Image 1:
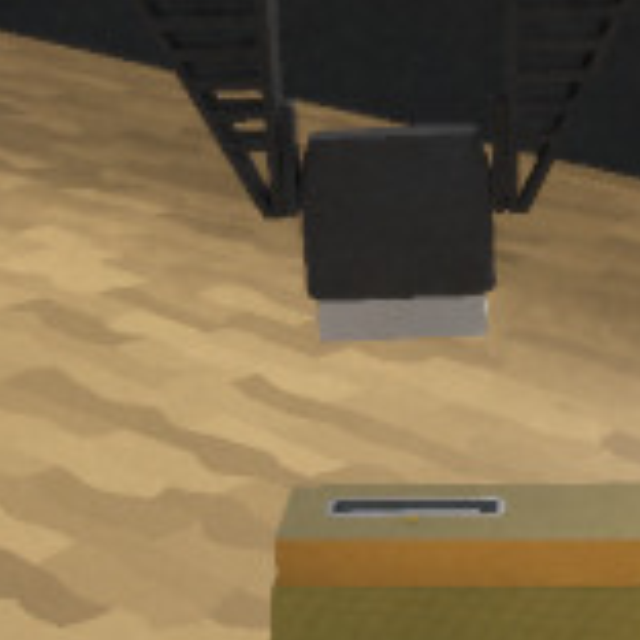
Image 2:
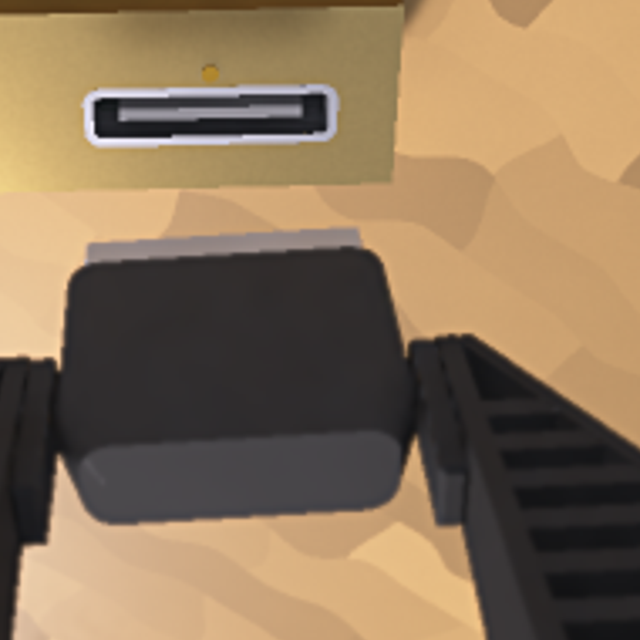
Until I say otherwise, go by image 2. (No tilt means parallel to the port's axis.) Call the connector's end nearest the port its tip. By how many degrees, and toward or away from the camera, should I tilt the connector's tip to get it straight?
2 degrees, away from the camera.

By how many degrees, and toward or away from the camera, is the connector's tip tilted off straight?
2 degrees, toward the camera.

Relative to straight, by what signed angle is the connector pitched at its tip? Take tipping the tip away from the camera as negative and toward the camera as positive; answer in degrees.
+2°

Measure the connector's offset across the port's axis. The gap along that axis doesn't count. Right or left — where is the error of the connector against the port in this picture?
Right

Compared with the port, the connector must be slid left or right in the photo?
Left

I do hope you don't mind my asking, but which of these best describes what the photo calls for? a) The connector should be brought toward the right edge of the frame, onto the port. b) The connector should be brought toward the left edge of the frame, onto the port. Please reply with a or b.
b

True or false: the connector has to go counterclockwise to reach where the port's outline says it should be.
False.

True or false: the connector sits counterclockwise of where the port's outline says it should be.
True.

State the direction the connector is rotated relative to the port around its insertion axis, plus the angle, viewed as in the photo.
counterclockwise, 2°
